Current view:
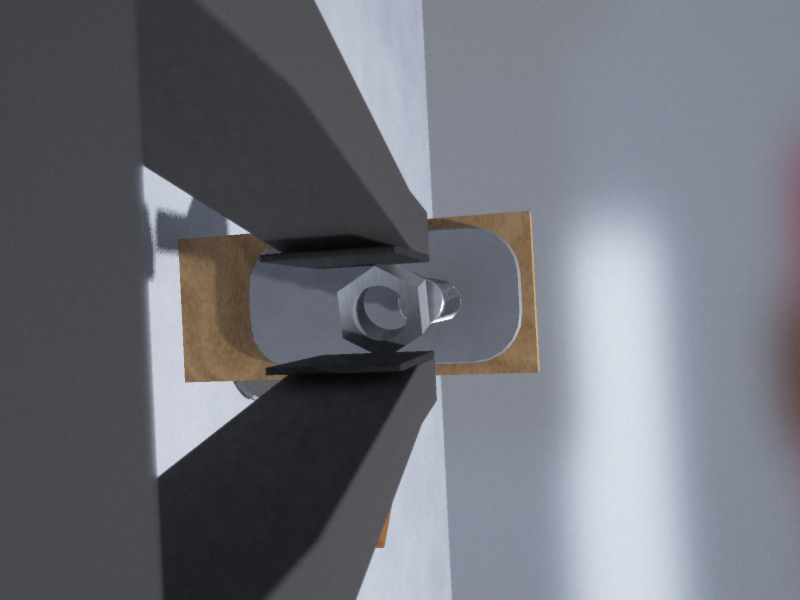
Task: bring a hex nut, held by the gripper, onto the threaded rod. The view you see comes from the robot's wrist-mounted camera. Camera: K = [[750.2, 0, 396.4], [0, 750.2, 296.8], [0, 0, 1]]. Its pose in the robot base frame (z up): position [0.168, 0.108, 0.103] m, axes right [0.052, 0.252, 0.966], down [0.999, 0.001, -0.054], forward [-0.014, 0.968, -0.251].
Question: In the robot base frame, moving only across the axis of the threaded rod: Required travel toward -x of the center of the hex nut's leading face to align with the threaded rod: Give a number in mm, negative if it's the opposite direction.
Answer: 0.1
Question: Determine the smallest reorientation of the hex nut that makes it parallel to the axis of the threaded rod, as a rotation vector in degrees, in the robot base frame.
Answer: [1, 0, -12]
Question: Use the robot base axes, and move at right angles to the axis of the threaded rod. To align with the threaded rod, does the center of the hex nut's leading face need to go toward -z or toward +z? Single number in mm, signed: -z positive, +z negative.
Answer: -5.8
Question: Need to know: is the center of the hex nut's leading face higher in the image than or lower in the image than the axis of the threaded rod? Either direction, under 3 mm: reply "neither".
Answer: neither
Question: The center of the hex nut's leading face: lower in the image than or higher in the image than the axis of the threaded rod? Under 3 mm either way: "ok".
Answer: ok
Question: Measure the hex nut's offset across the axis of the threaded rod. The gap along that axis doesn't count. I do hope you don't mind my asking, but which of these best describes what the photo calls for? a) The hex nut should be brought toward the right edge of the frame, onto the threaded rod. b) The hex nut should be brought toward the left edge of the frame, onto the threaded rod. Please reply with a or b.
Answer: a
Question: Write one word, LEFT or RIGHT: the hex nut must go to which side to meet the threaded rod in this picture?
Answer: RIGHT
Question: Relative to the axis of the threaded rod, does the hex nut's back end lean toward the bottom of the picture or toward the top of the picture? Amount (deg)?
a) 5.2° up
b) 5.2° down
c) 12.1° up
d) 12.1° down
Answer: d
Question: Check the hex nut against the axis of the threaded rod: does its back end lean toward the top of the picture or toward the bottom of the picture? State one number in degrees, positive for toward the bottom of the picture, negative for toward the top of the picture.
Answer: 12.1
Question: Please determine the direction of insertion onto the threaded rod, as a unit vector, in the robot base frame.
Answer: [0.00, 1.00, 0.00]
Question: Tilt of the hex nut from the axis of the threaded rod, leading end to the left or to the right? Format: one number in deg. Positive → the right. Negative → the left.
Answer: -1.7
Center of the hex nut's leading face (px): [389, 303]
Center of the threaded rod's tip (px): [420, 301]
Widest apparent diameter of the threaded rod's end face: 47 px
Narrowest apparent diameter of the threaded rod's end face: 45 px
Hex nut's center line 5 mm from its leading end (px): [383, 309]
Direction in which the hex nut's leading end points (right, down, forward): [0.22, -0.21, 0.95]
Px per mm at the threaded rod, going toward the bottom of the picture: 4.9
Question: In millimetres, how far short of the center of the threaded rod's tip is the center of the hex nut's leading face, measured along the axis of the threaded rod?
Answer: Can't tell exactly when looking along the axis: roughly 0 to 16 mm. A look from the side would help.
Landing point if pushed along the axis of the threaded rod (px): [393, 303]
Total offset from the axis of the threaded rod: 5.8 mm
